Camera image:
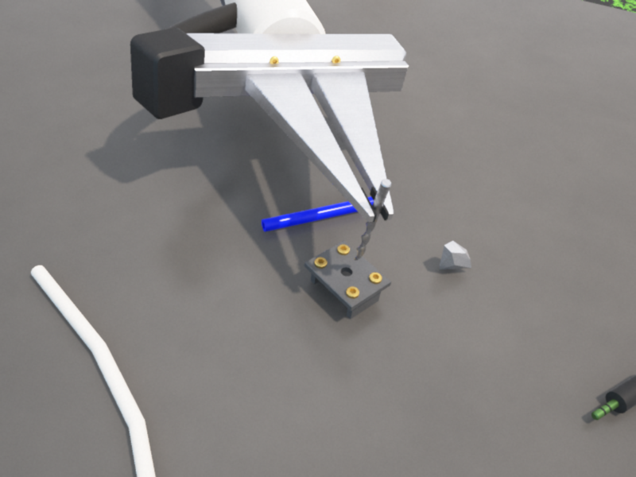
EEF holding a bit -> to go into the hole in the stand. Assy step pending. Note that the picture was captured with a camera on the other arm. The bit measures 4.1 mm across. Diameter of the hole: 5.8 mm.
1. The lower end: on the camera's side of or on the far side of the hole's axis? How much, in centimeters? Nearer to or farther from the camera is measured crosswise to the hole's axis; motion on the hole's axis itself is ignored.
Far side, 0.21 cm
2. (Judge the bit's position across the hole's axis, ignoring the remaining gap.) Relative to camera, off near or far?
Far
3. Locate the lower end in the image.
(357, 258)
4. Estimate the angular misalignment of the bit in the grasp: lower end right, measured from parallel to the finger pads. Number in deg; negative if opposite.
5
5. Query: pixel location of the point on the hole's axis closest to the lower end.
(348, 259)
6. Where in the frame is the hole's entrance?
(346, 271)
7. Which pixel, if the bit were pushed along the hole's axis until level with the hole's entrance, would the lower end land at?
(355, 270)
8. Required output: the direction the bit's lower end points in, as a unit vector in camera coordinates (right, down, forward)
[-0.13, 0.54, 0.83]
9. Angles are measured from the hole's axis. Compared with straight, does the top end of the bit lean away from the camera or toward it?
toward
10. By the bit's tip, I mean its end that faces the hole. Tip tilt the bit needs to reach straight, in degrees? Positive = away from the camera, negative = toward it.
-11°
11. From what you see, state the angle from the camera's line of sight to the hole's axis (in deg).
42°
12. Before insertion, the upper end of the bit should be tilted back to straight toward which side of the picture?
Left
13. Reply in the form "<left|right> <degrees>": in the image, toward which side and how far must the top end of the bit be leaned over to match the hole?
left 5
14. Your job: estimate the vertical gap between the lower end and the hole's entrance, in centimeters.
0.85 cm
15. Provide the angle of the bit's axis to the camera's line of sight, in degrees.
33°
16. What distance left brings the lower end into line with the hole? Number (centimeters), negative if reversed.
0.40
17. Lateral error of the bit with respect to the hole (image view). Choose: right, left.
Right
